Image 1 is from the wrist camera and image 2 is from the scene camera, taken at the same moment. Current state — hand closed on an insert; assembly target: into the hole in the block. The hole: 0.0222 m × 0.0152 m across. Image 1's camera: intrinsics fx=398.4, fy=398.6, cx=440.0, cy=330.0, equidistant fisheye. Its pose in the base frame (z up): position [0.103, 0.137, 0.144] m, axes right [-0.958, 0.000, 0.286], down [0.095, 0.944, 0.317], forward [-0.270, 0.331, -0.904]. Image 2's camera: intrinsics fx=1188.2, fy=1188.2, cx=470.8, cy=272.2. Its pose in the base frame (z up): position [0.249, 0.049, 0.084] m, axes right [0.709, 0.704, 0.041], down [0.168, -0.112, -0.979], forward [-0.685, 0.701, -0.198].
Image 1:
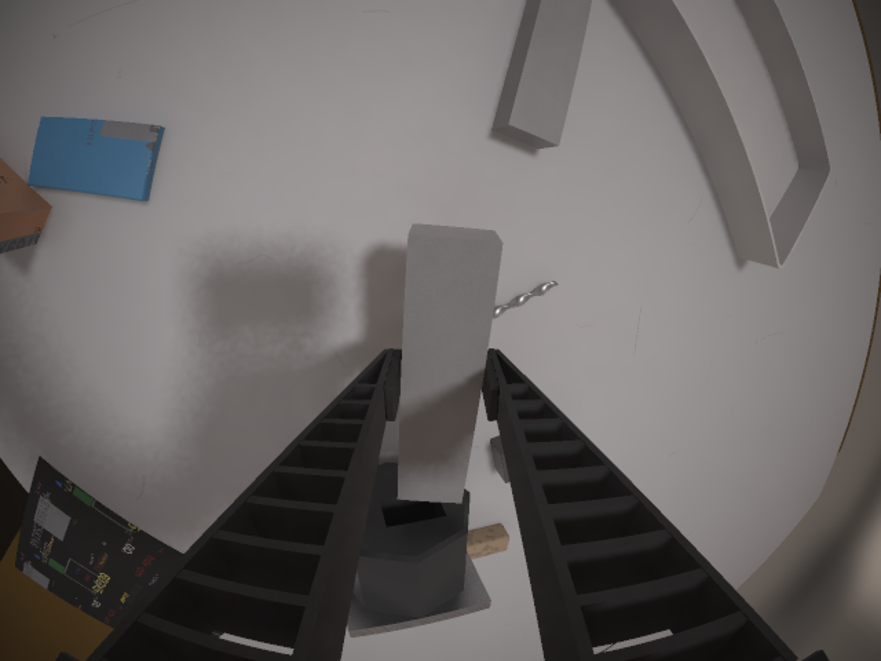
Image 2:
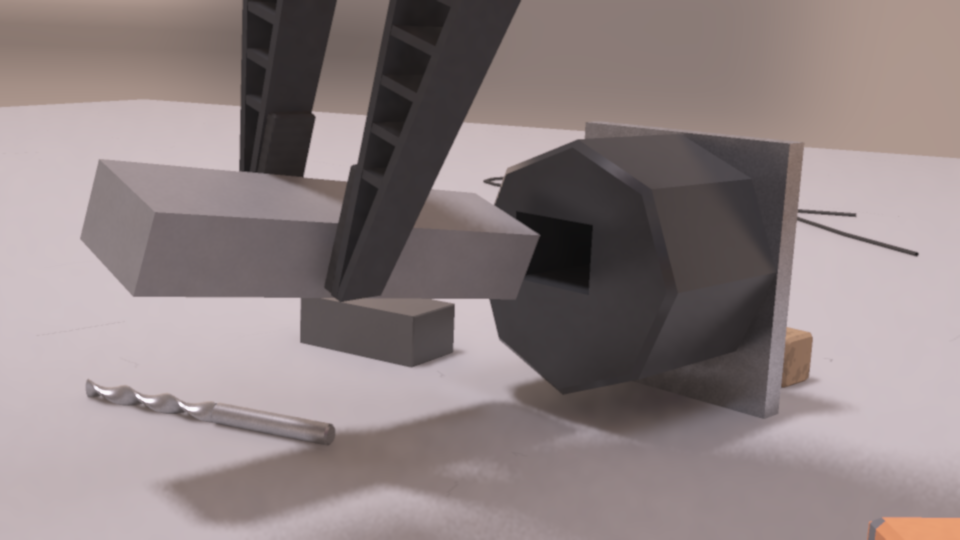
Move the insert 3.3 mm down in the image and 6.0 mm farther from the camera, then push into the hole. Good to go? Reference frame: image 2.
Not yet. That move goes the wrong way. Swing the insert's back end 8° down in the image, pivoting on its leading end. Turn it 17° counterclockwise, as seen from its back end. Shift the insert 3.3 mm down in the image and 6.0 mm closer to the camera. Then push it straight in.
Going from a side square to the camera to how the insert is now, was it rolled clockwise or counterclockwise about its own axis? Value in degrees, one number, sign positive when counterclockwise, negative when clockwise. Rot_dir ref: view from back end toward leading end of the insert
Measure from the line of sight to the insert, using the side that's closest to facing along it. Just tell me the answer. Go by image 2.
-23
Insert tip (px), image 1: (430, 485)
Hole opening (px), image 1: (412, 507)
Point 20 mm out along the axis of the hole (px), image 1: (409, 466)
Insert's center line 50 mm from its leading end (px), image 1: (442, 365)
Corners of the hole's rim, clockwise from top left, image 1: (379, 499), (435, 489), (446, 515), (386, 527)
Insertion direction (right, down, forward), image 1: [0.00, 0.94, 0.33]
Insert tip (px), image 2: (495, 245)
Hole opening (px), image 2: (551, 252)
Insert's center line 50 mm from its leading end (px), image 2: (304, 235)
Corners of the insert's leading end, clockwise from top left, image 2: (475, 193), (539, 235), (515, 299), (453, 254)
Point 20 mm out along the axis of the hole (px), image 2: (488, 261)
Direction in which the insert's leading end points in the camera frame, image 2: [0.73, 0.02, 0.69]
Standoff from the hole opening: 11.0 mm
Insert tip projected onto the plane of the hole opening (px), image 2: (529, 240)
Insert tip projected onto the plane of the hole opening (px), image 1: (430, 507)
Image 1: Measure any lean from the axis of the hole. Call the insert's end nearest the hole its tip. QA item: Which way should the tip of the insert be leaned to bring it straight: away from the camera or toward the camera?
The tip should be leaned 6° toward the camera.
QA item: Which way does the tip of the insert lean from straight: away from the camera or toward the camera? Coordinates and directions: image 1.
The tip leans 6° away from the camera.
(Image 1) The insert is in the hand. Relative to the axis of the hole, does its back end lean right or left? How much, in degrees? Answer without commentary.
Right, 4°
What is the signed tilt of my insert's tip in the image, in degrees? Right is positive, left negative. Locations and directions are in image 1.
-4°
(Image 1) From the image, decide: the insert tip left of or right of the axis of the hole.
Right
